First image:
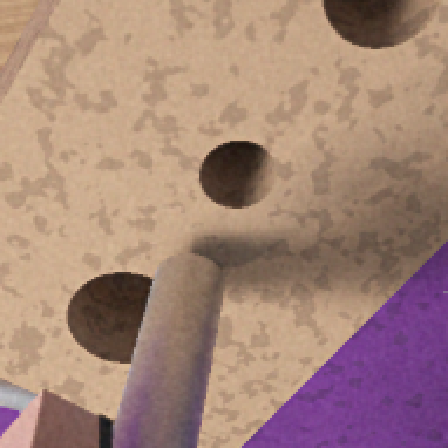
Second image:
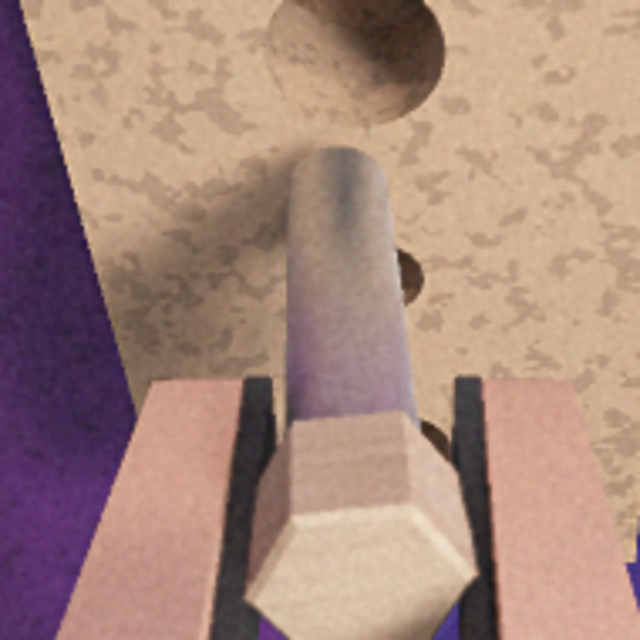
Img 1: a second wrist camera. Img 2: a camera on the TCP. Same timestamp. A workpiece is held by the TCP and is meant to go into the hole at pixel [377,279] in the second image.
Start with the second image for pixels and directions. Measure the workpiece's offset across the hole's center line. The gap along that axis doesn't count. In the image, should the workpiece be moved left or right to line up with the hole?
Right
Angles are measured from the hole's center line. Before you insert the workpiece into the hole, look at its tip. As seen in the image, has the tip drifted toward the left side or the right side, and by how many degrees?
The left side, 4 degrees
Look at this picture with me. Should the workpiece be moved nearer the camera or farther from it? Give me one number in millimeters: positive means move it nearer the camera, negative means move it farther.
-13.8 mm
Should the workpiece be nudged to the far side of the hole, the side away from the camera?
Yes
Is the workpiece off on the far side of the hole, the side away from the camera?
No
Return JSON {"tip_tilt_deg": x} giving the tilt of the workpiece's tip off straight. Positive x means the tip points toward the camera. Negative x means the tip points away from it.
{"tip_tilt_deg": -10}
